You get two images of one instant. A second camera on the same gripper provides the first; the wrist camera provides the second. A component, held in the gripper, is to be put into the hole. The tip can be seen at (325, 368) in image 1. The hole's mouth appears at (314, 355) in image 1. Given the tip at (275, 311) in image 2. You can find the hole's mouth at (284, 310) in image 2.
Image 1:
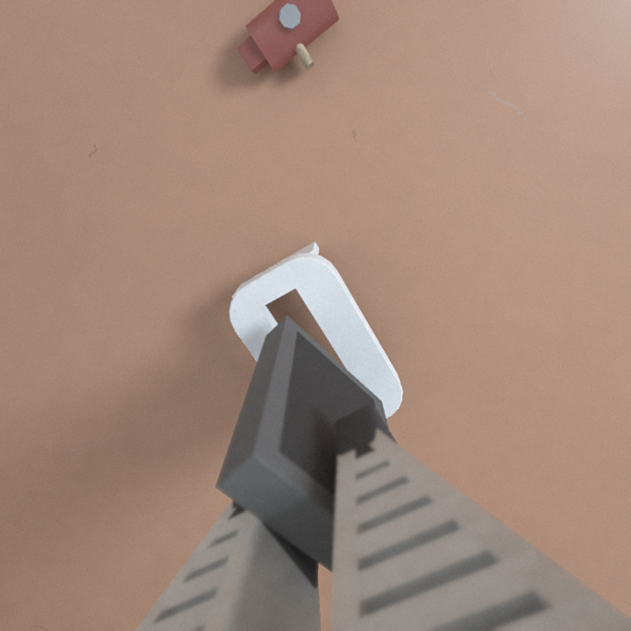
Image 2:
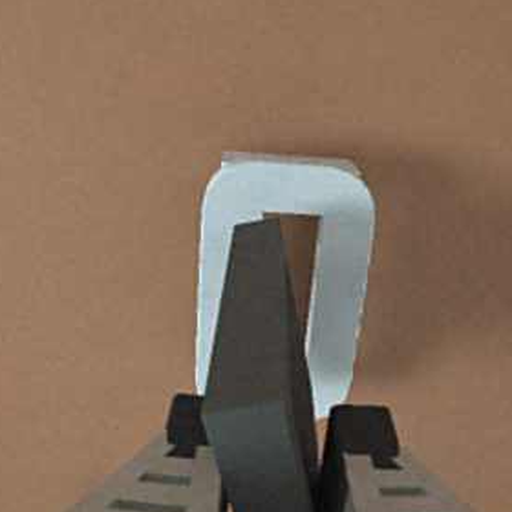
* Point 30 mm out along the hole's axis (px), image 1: (310, 406)
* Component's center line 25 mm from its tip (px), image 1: (326, 411)
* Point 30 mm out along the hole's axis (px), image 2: (293, 377)
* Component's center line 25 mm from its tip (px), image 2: (276, 371)
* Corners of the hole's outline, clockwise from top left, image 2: (262, 211), (324, 215), (303, 395), (248, 393)
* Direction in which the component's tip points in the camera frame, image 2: [0.00, -0.34, 0.94]
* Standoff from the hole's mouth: 6.9 mm
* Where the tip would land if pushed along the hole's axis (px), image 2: (274, 298)
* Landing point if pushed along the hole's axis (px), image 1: (325, 358)
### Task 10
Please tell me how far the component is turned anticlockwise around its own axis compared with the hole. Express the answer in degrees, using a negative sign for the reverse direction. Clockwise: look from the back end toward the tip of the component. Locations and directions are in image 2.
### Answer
+15.4
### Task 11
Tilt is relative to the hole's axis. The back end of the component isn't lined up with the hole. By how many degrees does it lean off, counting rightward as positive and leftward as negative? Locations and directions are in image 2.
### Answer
-2.5°
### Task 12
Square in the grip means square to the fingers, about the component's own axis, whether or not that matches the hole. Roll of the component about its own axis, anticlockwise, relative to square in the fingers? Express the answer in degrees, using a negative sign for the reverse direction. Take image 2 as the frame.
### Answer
+15.4
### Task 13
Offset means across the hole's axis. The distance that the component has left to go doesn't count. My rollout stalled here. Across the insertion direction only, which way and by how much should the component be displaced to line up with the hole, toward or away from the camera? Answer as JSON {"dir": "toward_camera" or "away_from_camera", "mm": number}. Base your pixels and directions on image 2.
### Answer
{"dir": "away_from_camera", "mm": 3.4}
